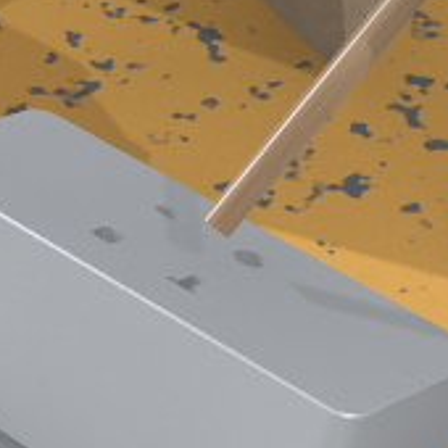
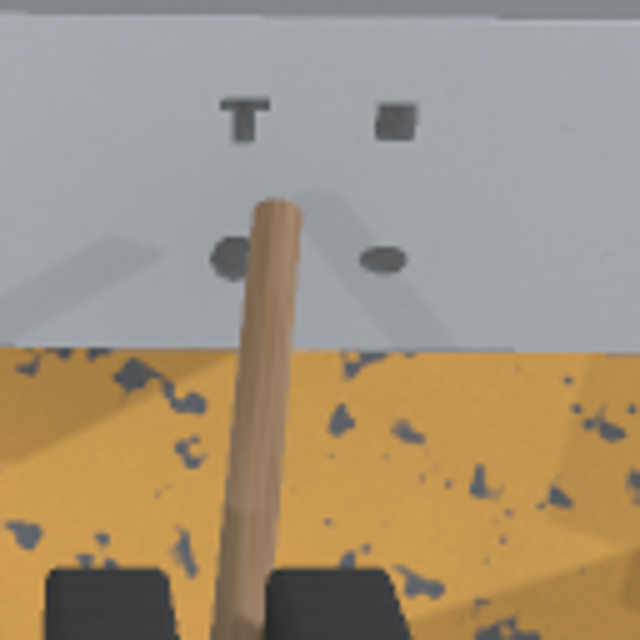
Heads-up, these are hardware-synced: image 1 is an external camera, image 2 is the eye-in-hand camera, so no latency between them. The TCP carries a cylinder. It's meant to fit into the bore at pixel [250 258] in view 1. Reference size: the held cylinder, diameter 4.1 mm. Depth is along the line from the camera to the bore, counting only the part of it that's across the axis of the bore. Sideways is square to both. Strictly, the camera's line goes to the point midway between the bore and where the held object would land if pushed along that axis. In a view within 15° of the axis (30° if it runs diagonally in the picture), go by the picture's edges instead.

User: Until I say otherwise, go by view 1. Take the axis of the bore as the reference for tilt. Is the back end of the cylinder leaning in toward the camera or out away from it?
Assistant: away
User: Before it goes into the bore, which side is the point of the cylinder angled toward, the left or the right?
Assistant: It's angled toward the left.
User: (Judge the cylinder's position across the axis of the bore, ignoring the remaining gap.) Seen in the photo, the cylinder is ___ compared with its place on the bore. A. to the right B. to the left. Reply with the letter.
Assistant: B
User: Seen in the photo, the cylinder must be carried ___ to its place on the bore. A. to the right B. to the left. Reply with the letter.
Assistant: A
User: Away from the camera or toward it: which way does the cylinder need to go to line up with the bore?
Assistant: away
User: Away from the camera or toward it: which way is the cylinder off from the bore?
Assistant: toward
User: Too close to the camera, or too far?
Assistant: Too close.
